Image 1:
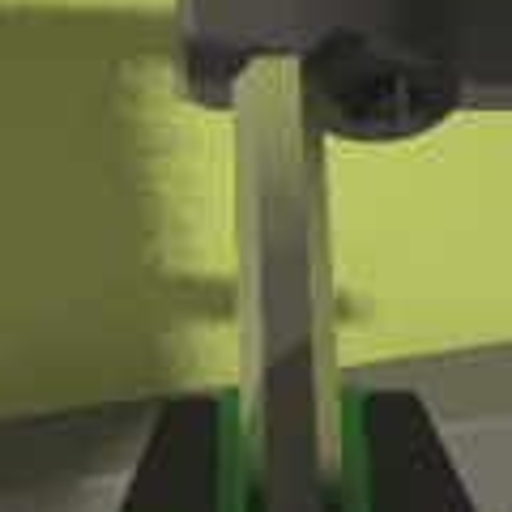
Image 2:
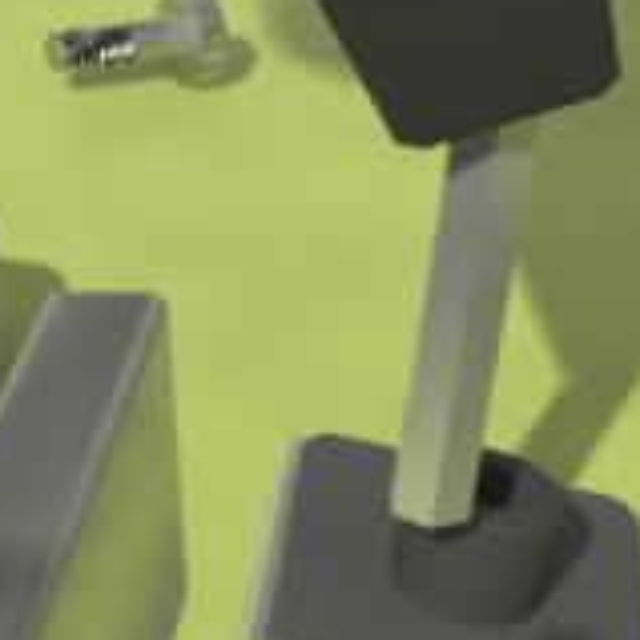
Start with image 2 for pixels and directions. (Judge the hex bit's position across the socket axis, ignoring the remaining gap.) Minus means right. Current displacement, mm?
5 mm
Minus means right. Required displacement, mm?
-5 mm
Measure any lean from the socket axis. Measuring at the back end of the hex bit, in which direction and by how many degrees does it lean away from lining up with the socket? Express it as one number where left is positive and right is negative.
+5°
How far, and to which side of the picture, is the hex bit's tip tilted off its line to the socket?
5° to the right
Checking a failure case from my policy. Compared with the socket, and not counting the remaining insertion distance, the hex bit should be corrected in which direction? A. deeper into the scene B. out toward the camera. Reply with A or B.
A
